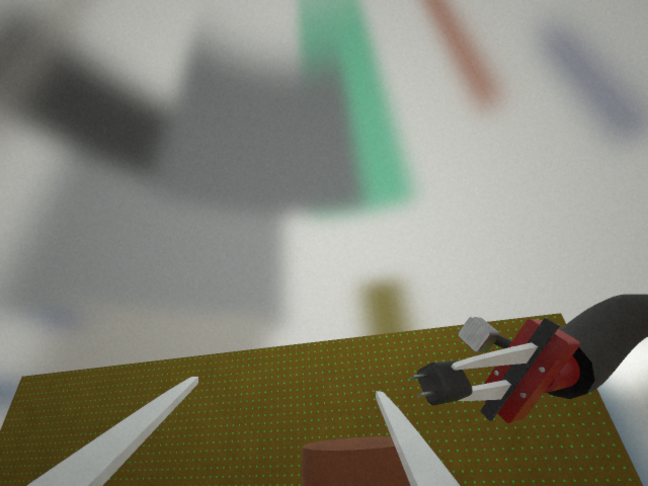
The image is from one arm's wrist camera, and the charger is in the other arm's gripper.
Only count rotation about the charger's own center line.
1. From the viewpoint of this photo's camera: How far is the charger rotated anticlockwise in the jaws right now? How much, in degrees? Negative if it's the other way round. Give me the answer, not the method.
-25
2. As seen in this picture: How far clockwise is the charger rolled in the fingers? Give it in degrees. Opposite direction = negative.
25
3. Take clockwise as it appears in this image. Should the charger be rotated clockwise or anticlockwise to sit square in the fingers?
anticlockwise
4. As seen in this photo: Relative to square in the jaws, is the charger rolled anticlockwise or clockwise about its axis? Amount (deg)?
25 degrees clockwise
